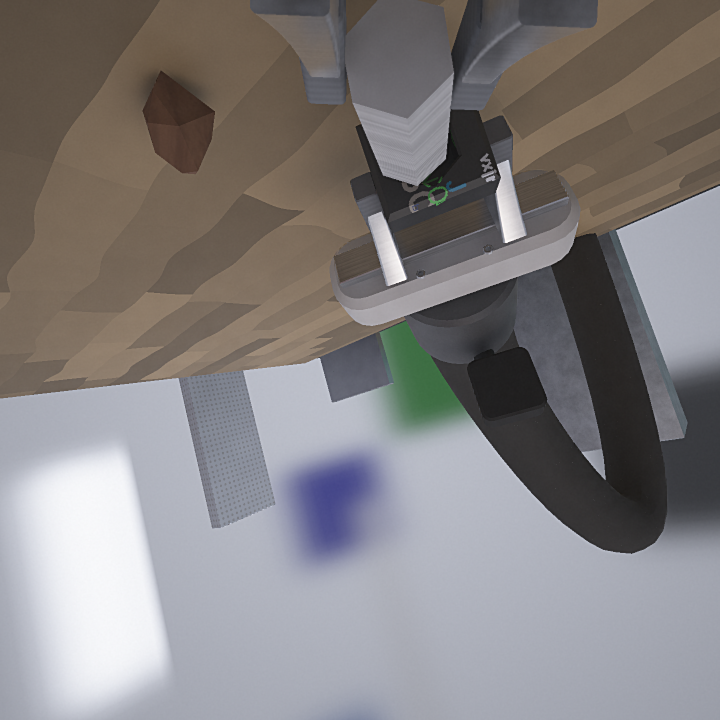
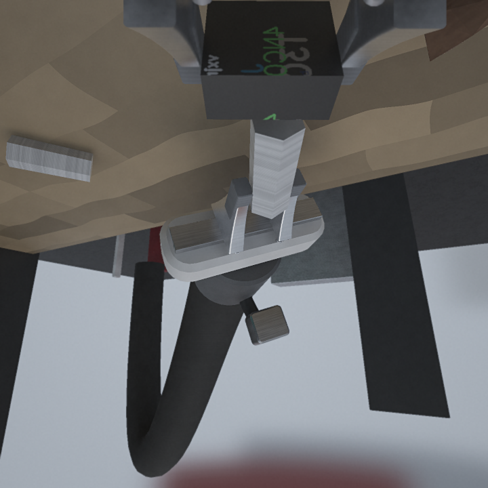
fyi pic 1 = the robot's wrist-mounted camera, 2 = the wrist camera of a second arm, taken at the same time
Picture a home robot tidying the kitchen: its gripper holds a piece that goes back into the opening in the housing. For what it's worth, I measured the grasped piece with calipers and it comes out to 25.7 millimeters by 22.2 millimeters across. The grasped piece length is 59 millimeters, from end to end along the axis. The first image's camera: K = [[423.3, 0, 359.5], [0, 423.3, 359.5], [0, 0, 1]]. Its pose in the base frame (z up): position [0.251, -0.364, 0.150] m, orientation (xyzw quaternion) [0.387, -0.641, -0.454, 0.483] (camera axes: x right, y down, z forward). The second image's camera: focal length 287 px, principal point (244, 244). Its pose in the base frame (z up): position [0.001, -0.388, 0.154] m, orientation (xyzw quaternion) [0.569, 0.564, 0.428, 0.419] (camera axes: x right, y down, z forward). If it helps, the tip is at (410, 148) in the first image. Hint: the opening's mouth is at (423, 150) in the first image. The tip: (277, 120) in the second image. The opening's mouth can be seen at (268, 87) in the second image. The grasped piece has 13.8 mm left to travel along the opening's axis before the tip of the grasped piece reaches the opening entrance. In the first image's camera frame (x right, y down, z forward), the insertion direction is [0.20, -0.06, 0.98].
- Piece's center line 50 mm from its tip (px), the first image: (399, 77)
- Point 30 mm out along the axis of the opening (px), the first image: (418, 109)
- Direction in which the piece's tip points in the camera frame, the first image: [0.17, -0.15, 0.97]
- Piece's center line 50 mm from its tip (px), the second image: (268, 192)
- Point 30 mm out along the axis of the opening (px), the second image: (263, 141)
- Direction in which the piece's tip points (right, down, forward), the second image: [0.00, -0.49, -0.87]
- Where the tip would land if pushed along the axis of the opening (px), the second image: (281, 93)
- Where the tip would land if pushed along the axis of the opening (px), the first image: (413, 164)
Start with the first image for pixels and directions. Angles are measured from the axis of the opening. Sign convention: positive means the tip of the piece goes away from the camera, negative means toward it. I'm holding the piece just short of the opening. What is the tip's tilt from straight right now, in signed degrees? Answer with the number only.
6
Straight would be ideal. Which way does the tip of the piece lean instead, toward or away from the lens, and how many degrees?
Away from the lens, 6°
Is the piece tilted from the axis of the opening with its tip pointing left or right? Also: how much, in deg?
Left, 1°
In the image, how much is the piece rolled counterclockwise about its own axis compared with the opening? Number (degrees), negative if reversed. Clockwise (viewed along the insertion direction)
-8
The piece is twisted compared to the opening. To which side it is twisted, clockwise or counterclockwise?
Clockwise
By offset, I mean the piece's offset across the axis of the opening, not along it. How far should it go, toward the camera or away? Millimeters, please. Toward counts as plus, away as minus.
-4.1 mm
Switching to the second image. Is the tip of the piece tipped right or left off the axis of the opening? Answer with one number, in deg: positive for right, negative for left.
-1
